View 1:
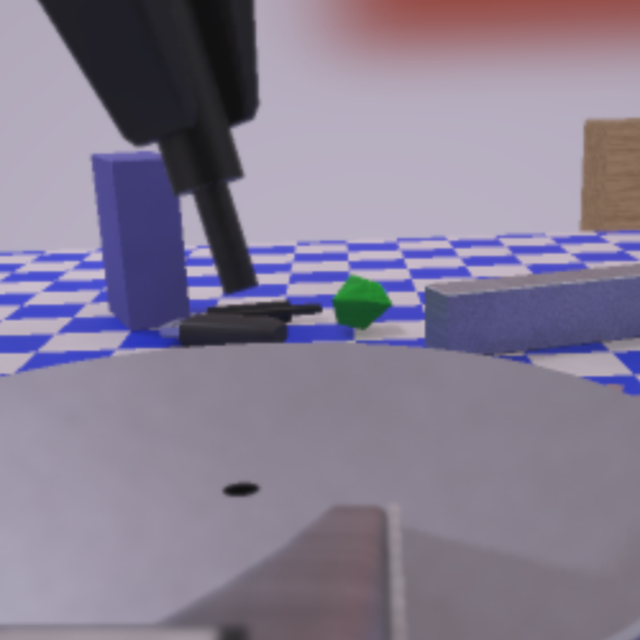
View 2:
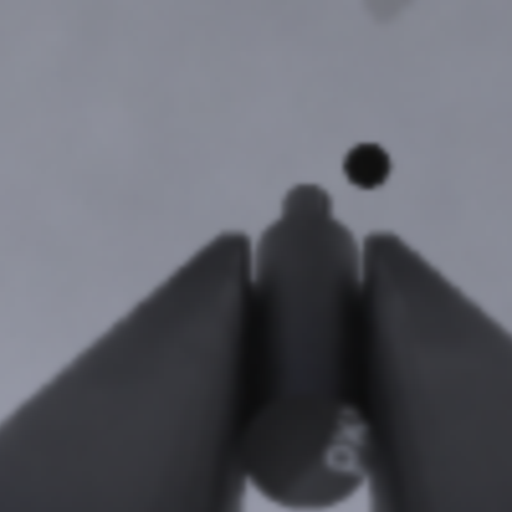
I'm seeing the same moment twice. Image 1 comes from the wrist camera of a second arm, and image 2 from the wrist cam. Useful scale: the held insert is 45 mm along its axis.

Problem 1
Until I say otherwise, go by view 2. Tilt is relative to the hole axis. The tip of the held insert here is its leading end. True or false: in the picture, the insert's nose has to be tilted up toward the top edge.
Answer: False

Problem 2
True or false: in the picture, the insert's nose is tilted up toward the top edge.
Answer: True

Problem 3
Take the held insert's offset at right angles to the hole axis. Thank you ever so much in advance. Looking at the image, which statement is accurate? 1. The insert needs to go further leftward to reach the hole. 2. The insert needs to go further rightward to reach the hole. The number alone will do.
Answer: 2

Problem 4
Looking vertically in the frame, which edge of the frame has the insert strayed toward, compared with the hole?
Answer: The bottom edge

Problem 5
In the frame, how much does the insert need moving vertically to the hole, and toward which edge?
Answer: 2 mm, toward the top edge

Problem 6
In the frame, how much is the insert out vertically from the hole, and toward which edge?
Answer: 2 mm, toward the bottom edge
